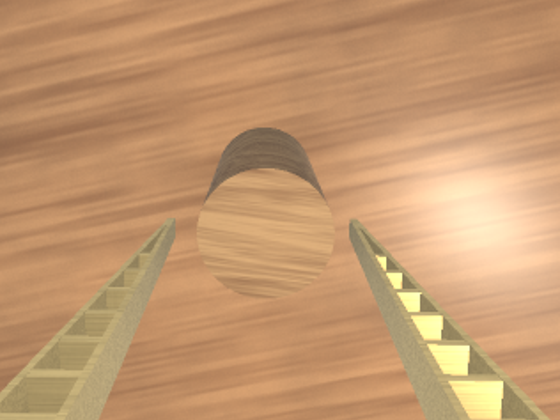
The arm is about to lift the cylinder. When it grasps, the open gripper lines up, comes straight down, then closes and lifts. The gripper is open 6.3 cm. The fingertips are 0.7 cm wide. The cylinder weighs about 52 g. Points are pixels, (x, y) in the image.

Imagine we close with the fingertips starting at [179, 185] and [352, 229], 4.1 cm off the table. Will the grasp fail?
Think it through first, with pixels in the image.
Way in: clear.
The fingers overlap it by 2.3 cm from their tips.
Width at the pads: 4.1 cm
Once gripped, the pads press on it head-on.
Weight: about 52 g
Center of mass: [264, 197], 0.0 cm horizontally from the middle of where it's gripped
The pads can hold that.
Answer: No
